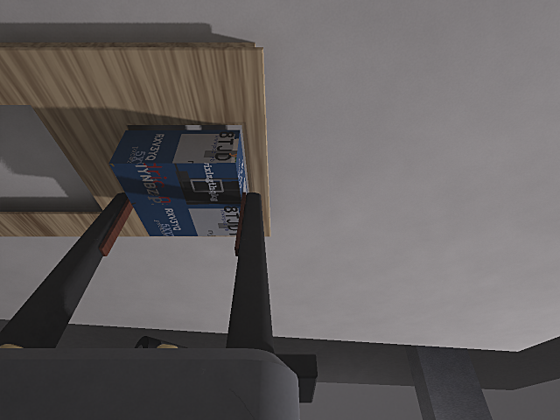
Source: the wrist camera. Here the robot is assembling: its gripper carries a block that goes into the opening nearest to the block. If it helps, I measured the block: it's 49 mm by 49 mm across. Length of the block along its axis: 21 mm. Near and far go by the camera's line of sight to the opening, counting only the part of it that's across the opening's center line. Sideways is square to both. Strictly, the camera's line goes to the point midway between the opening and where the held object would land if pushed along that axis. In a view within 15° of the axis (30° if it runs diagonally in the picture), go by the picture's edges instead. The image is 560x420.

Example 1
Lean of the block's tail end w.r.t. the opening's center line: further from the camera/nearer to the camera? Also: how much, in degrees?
0 deg

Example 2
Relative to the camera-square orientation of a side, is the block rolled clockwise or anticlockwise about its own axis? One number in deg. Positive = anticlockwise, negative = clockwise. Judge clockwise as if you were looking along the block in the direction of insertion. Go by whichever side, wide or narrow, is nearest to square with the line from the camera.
+21
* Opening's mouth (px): [195, 169]
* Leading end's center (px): [194, 171]
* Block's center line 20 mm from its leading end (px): [187, 202]
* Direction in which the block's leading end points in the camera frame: [-0.01, -0.77, 0.64]
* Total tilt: 0 deg
